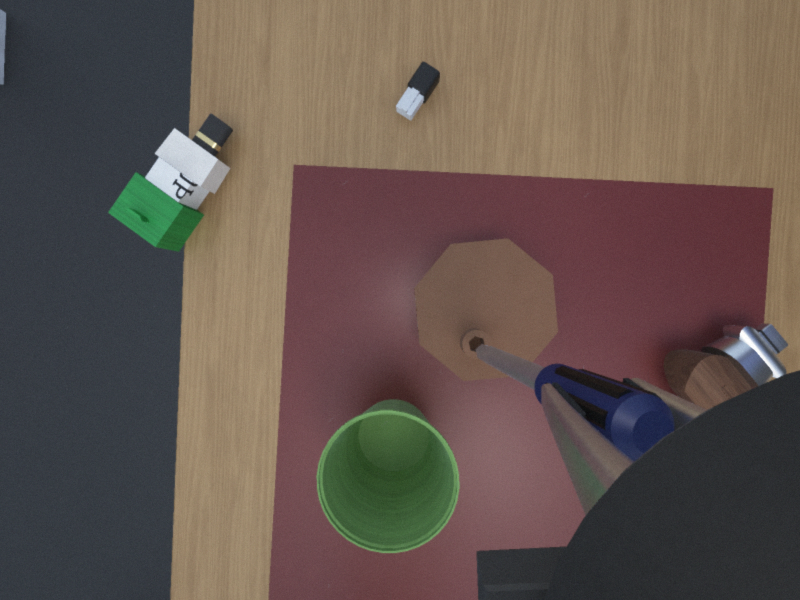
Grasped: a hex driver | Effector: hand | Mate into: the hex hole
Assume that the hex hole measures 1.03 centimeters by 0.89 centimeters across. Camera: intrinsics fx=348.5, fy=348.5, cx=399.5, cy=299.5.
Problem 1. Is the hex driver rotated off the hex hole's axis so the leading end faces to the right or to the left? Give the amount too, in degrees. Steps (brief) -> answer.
Leading end at (483,351)
50 mm back along its center line: (522,370)
If it were straight, that would be at (507,370)
The difference has a component of 15.4 px to the right
At about 2.4 px/mm, that's 15.4 / 2.4 = 6.4 mm
Its back end leans asin(6.4 / 50) = 7° that way, so its leading end points to the left
=> Left, 7 degrees
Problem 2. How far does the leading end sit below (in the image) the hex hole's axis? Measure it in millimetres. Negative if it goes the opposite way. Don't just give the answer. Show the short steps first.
Leading end at (483,351), hex hole at (476,344)
Gap along the axis ≈ 10.8 mm
Pushed straight in, it lands at (479,349)
Its miss has a component of 4.5 px toward the bottom of the picture
Scale that way ≈ 1.68 px/mm
Offset = 4.5 / 1.68 = 2.7 mm
=> 2.7
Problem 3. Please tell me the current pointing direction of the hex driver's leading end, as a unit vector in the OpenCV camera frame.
[-0.09, -0.01, 1.00]
